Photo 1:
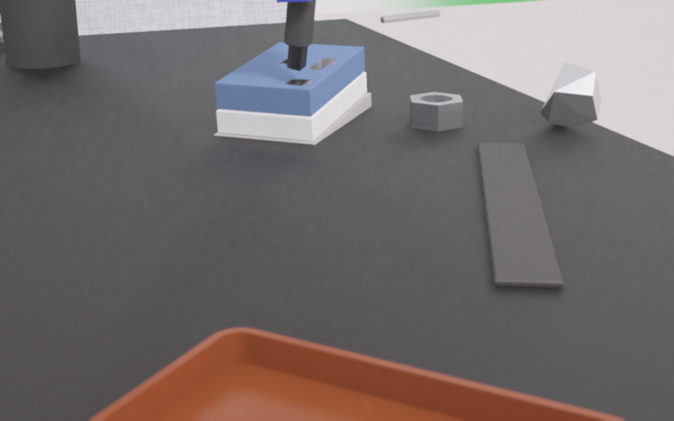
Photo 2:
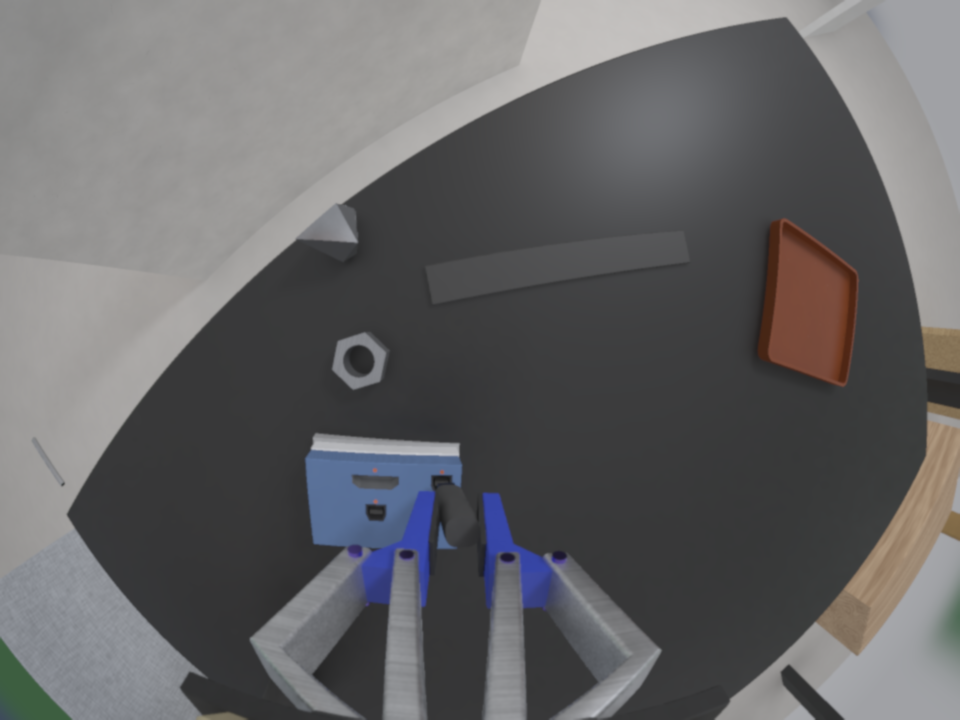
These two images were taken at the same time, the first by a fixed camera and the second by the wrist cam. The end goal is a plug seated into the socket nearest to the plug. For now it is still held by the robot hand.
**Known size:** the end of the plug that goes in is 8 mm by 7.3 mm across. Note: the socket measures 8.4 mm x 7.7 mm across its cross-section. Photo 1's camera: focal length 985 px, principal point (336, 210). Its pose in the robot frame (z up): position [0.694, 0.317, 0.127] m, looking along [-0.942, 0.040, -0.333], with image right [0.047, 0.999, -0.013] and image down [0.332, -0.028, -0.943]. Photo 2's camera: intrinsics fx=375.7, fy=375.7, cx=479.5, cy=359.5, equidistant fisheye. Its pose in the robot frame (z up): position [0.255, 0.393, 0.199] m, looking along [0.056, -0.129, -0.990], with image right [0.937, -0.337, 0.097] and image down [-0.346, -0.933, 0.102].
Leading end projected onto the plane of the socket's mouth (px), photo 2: (444, 483)
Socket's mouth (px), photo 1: (297, 82)
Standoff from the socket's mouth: 8 mm
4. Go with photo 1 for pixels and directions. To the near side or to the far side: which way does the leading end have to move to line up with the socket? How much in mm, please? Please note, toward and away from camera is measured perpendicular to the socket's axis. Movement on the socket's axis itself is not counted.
1 mm to the far side
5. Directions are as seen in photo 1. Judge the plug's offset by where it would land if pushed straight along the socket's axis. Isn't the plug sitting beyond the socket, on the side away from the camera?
No
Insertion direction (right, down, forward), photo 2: [-0.19, -0.11, 0.98]
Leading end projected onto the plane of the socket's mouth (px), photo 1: (297, 83)
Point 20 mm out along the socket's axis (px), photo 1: (294, 41)
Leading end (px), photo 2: (445, 489)
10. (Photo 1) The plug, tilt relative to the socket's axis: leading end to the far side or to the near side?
Far side
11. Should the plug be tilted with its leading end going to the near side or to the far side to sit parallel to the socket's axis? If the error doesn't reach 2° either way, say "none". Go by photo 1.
Near side
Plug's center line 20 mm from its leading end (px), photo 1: (299, 26)
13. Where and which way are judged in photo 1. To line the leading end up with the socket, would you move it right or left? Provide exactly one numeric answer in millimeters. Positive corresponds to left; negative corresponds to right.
0
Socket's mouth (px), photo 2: (441, 484)
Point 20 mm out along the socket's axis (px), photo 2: (445, 502)
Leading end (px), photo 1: (296, 67)
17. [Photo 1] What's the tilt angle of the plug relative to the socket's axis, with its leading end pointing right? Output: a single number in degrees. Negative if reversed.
-8
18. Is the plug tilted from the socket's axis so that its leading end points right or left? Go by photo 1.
Left
